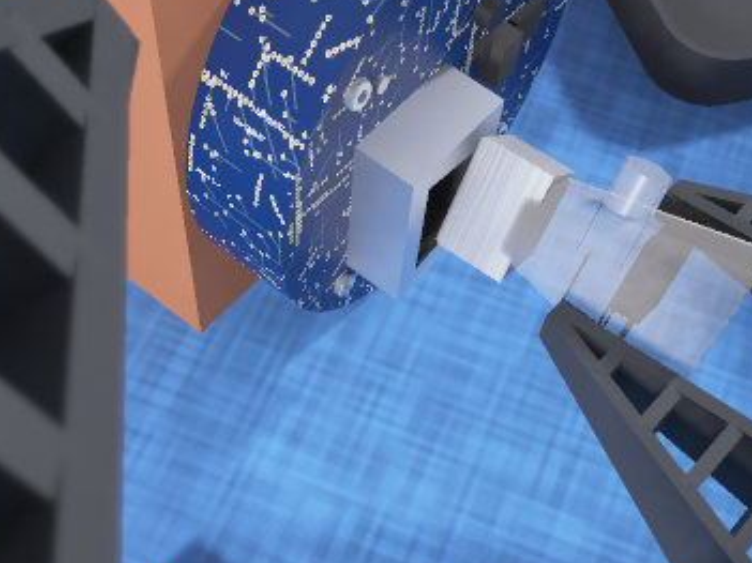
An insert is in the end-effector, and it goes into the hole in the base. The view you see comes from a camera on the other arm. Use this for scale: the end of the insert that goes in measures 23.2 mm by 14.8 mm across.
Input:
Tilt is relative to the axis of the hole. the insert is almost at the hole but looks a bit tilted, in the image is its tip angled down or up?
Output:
its tip is angled down.

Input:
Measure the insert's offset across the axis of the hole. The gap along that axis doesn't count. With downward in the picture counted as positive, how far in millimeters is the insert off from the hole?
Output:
-6.6 mm

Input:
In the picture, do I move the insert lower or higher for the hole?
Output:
Move it lower in the picture.
